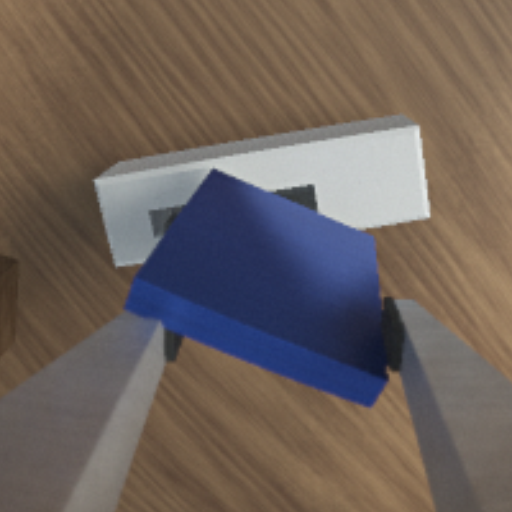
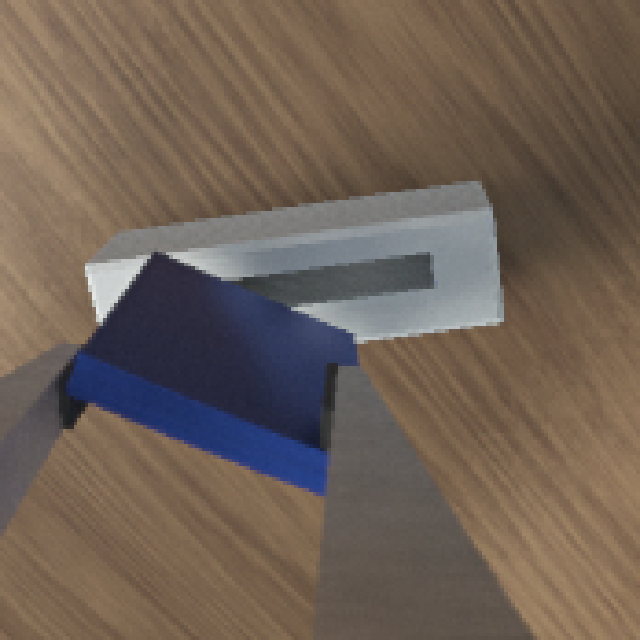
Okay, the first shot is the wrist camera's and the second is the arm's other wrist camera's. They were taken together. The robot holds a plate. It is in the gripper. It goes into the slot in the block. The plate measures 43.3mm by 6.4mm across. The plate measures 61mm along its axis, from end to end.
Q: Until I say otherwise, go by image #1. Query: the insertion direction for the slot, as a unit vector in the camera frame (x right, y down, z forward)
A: [-0.02, -0.22, 0.98]
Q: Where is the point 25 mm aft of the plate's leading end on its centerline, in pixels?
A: (278, 254)
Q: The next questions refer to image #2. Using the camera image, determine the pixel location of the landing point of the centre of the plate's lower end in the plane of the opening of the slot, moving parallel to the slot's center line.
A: (254, 292)
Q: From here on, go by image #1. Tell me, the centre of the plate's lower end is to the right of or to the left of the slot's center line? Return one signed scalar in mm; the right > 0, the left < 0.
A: 14.2
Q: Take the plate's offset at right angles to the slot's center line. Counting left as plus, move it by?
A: 14.2 mm
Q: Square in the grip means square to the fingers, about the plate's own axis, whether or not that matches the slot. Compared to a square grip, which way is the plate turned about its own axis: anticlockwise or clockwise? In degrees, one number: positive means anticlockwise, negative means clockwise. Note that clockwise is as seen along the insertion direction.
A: -20
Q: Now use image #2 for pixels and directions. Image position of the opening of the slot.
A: (326, 284)
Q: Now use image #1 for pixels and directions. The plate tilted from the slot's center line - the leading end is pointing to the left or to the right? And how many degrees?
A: 3 degrees right
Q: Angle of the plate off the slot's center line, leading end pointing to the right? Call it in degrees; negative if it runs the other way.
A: 3
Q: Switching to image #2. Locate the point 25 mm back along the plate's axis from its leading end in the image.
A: (239, 347)
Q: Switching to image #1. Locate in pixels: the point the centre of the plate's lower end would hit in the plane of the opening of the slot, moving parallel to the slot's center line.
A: (289, 204)
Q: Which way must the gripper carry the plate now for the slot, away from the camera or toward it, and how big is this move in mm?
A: Away from the camera, 5.2 mm.
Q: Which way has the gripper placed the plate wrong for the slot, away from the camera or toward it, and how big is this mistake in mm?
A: Toward the camera, 5.2 mm.
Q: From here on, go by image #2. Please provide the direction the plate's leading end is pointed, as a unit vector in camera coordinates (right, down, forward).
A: [-0.12, -0.19, 0.98]
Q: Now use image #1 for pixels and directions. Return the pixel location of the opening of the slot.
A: (232, 211)
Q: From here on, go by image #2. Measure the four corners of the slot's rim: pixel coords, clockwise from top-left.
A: (218, 281), (430, 252), (435, 287), (225, 315)
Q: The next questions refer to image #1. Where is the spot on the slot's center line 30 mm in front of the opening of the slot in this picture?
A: (218, 249)
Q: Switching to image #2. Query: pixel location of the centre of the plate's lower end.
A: (249, 306)
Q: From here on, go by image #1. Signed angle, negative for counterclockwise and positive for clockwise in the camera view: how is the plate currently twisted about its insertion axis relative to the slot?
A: 33°
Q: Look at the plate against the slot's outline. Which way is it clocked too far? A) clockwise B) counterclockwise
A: A
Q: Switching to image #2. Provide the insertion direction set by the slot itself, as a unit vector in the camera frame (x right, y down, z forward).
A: [-0.04, -0.26, 0.96]
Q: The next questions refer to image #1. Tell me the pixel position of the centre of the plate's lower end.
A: (289, 213)
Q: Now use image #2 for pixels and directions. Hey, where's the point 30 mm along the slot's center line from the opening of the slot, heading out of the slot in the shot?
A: (316, 342)
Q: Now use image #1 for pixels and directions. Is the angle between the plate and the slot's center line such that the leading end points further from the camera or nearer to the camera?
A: Nearer
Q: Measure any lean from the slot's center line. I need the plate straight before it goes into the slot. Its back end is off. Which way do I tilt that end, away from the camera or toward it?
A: Toward the camera.
